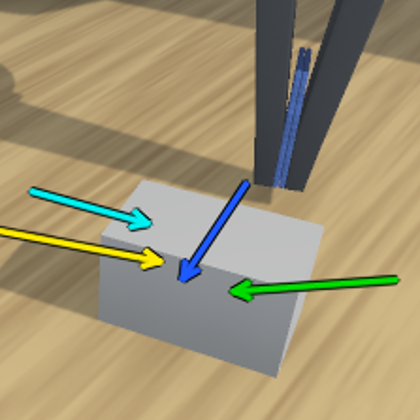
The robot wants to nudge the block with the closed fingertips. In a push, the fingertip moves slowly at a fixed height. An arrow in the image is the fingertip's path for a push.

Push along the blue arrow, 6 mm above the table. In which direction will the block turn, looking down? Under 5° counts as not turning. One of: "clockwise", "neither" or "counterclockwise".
counterclockwise
